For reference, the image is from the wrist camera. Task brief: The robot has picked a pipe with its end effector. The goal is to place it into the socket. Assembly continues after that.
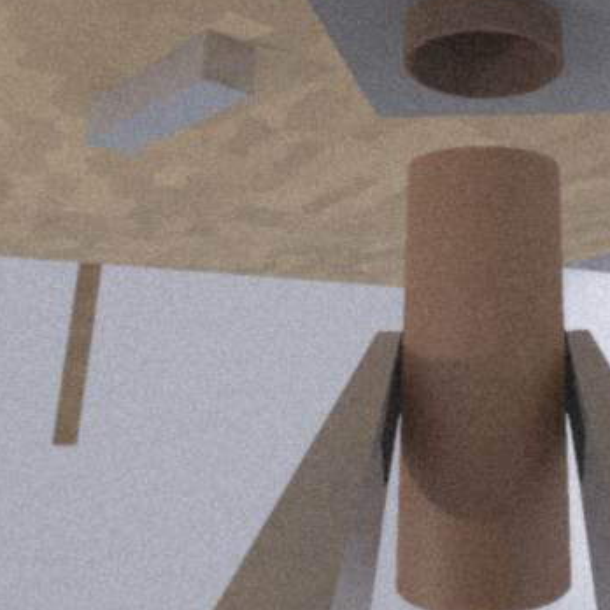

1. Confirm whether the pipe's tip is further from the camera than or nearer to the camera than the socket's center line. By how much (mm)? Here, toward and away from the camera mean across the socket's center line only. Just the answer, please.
0.0 mm
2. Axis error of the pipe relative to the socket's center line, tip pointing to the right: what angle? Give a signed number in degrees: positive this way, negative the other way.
0
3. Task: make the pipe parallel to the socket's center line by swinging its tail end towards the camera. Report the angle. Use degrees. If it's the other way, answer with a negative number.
0
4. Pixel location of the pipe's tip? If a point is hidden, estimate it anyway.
(484, 170)
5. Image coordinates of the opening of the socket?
(484, 67)
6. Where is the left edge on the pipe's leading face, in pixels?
(408, 170)
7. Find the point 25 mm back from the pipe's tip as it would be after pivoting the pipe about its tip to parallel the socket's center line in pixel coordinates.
(484, 267)
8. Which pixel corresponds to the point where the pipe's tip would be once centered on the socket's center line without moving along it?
(484, 170)
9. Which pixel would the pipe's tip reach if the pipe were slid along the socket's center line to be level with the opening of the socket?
(484, 67)
